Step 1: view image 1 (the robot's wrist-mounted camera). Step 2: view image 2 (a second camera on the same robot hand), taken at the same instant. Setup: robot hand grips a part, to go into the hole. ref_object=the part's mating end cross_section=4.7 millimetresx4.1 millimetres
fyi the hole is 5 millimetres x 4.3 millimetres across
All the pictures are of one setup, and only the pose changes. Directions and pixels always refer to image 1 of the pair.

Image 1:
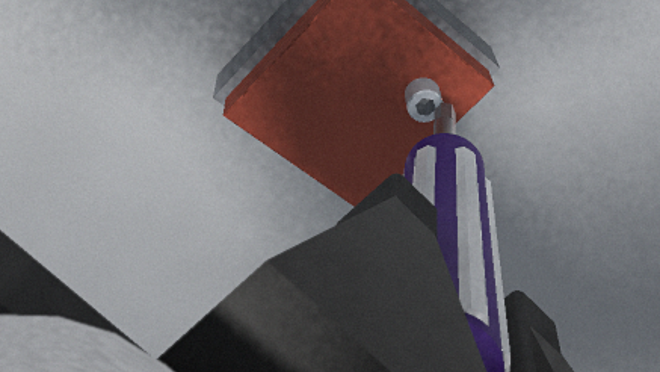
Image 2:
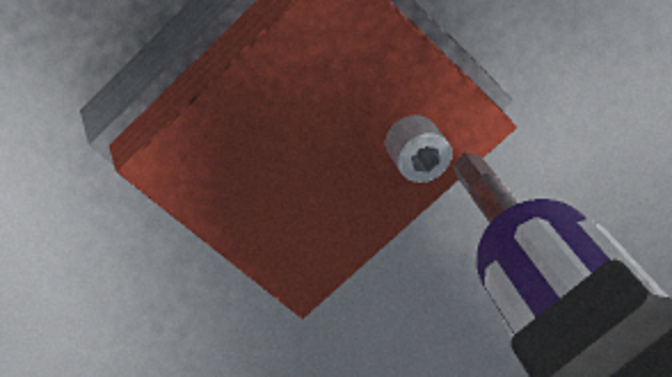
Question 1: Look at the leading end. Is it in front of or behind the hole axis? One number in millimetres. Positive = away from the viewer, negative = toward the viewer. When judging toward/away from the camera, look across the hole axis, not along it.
-2.0

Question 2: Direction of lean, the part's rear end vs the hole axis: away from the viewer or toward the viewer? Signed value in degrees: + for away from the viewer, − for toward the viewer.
-11

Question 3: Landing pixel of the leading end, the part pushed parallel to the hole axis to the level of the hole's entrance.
(440, 95)

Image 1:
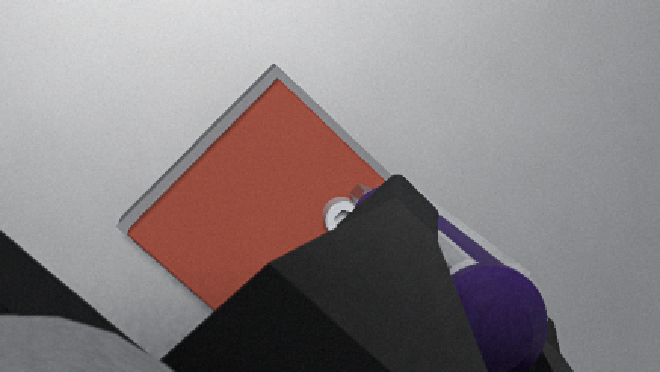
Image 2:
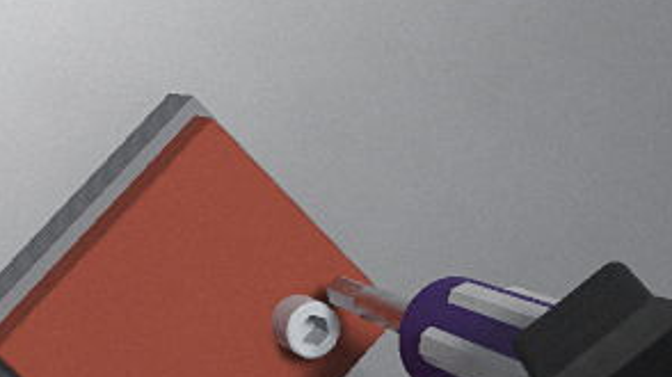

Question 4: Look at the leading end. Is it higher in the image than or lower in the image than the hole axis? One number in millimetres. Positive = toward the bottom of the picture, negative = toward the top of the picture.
-6.0

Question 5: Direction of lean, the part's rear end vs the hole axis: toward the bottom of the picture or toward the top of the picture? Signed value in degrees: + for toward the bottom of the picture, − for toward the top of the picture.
0

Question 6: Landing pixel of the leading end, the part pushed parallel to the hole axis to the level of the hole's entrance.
(359, 192)

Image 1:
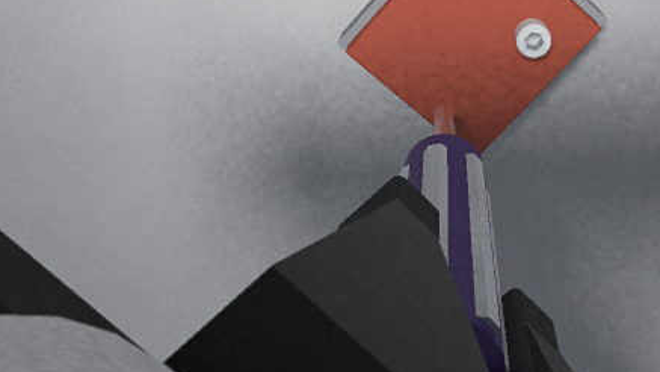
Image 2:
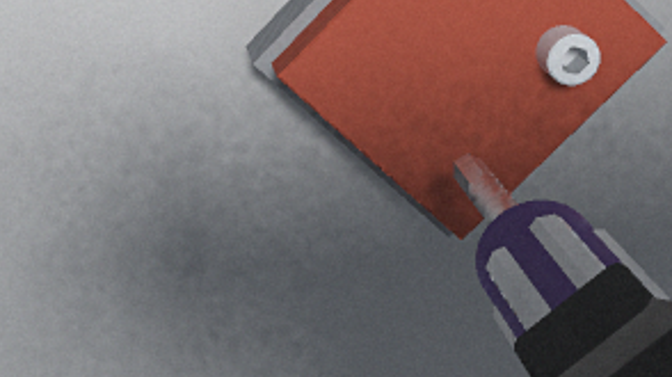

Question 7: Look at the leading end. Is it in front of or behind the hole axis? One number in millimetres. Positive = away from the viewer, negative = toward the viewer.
6.7

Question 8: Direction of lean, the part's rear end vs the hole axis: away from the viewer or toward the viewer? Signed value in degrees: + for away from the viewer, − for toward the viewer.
0

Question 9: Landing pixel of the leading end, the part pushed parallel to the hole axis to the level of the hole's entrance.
(444, 84)

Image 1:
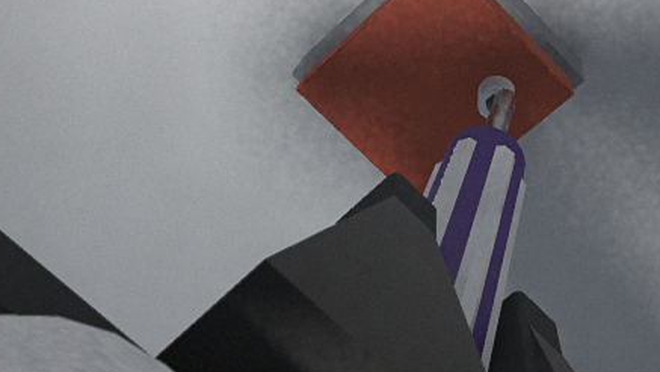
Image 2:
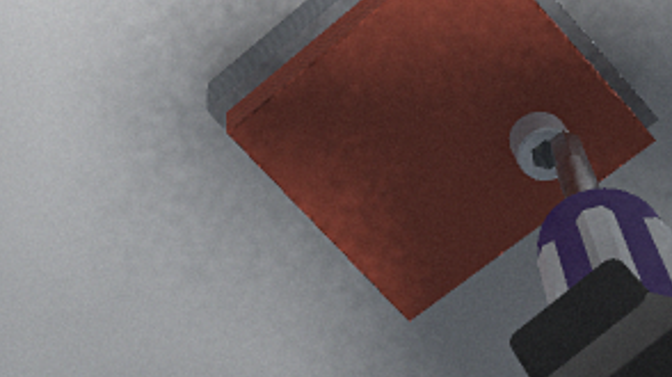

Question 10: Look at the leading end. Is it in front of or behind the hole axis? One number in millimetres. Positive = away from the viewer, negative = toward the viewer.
-1.9

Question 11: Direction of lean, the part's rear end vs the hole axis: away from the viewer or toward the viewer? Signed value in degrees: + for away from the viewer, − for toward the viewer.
-1

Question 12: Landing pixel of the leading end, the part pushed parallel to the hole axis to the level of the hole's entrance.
(505, 96)
